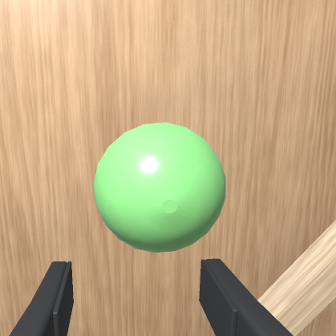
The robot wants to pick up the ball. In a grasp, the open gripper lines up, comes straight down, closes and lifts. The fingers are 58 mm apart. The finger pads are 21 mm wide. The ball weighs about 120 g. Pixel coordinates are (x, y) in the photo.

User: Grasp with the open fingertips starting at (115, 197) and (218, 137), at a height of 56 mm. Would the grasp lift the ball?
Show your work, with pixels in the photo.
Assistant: Way in: a finger hits the ball at (125, 220).
Answer: No.
